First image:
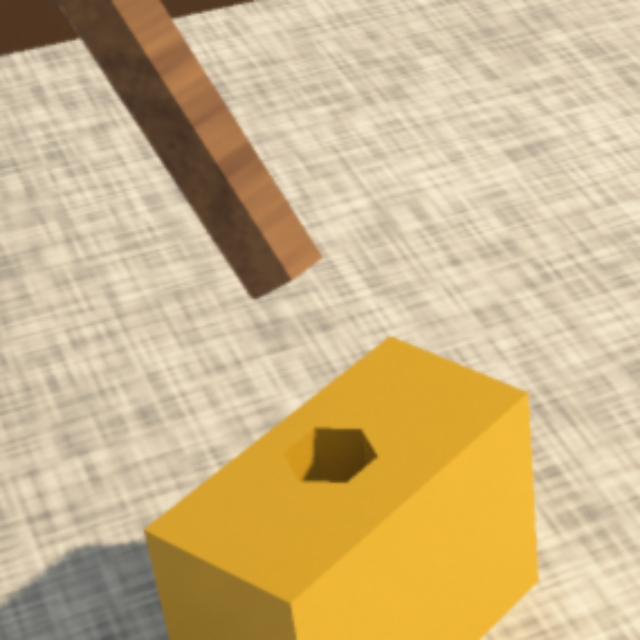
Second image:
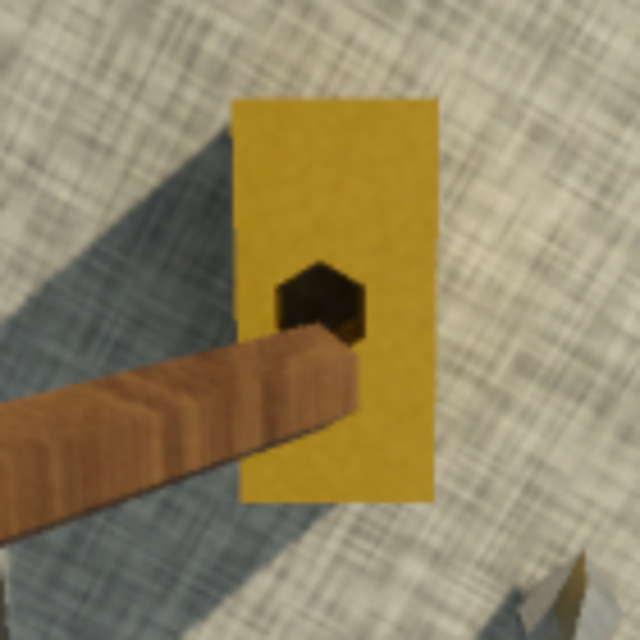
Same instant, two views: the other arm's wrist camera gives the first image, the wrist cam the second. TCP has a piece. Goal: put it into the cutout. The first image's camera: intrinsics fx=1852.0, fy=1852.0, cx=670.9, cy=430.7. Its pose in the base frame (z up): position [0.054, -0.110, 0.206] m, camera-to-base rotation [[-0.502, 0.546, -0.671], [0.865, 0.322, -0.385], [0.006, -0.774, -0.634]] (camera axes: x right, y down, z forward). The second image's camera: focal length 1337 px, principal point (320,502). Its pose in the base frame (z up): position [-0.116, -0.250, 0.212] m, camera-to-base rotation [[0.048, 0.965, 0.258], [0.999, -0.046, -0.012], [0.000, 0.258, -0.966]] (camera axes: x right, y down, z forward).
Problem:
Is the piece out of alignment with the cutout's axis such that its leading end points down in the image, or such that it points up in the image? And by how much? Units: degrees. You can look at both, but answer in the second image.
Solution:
Up, 2 degrees
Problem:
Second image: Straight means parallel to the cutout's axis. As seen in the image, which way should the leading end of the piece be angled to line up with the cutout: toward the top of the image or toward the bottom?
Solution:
bottom
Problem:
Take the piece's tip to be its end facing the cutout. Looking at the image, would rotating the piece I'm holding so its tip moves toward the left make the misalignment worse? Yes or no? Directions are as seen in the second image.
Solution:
No
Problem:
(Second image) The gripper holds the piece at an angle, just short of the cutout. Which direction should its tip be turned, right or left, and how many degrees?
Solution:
Left, 34 degrees
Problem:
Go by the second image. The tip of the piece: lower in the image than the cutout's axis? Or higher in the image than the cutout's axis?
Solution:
Lower
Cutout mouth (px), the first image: (330,454)
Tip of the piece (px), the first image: (285,276)
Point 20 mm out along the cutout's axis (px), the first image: (314,340)
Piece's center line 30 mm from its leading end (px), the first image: (153,71)
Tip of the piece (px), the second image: (318,377)
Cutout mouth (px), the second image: (320,312)
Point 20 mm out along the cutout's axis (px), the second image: (320,333)
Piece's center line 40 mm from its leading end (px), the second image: (50,461)
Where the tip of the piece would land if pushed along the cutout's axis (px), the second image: (318,336)
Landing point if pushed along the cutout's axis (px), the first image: (314,466)
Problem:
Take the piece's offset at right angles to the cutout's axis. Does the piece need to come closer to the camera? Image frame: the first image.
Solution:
No.
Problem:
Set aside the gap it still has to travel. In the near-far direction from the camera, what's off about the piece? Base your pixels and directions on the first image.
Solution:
It's too near the camera.
